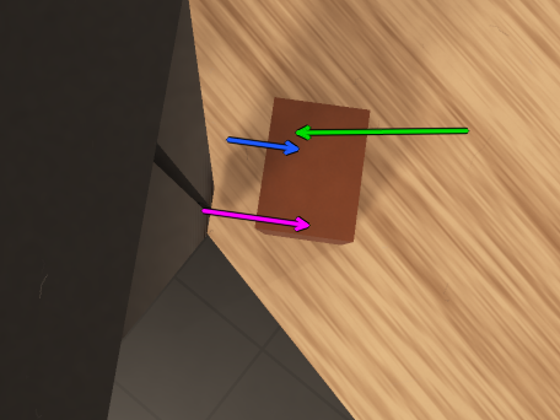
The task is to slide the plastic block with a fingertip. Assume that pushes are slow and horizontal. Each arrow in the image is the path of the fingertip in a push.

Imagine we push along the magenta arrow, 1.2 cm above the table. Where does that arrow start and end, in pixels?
From (203, 210) to (306, 225)

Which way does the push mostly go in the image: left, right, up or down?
right

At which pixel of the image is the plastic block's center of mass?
(311, 179)

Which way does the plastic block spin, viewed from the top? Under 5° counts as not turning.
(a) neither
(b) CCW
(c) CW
b
